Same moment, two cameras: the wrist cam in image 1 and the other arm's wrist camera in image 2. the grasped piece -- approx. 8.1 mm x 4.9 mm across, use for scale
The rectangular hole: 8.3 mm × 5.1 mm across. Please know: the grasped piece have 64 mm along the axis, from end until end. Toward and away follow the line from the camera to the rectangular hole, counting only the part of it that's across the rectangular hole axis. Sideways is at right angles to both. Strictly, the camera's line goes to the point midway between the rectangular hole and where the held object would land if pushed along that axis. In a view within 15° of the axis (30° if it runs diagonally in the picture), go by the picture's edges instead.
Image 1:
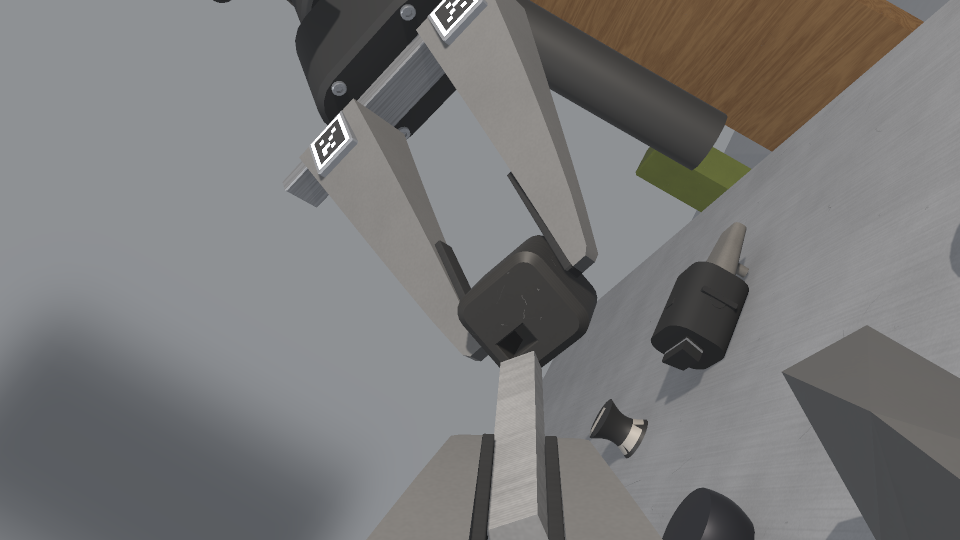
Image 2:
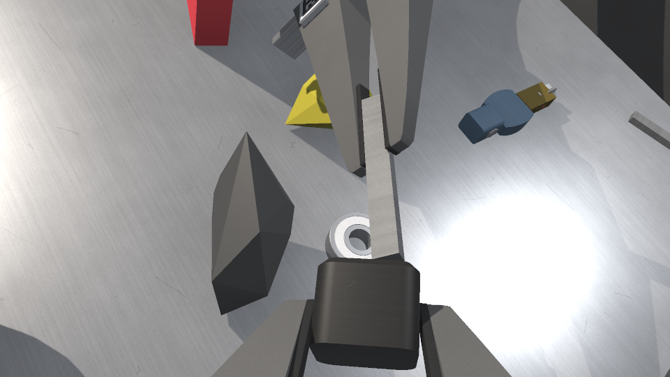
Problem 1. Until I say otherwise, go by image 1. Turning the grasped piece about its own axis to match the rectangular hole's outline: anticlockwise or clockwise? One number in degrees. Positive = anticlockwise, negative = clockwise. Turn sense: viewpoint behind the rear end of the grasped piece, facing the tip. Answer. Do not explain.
20

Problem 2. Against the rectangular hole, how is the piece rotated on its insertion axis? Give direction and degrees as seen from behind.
Clockwise 20°

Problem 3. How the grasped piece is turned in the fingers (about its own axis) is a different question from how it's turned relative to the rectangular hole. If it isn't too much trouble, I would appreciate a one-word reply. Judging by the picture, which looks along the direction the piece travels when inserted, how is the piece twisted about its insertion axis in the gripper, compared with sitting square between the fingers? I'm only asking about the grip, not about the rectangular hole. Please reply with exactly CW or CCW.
CCW

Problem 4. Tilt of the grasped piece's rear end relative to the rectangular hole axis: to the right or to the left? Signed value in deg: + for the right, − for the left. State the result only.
10

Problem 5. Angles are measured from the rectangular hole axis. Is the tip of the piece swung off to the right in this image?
No.

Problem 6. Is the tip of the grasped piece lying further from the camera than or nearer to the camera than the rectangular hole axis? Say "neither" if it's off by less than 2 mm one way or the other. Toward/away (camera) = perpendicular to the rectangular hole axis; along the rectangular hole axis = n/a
neither

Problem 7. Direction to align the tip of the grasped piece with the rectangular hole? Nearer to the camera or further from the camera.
nearer
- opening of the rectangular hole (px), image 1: (516, 342)
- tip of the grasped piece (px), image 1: (521, 366)
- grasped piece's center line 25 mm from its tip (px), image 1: (520, 415)
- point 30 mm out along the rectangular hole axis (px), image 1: (487, 391)
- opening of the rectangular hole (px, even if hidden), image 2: (386, 279)
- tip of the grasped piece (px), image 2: (388, 260)
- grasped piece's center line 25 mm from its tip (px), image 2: (382, 189)
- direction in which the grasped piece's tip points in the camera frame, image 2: [0.01, 0.79, -0.61]
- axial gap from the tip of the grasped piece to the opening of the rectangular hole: 7.1 mm
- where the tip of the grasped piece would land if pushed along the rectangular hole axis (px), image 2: (387, 284)
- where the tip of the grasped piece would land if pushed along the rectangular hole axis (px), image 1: (526, 355)
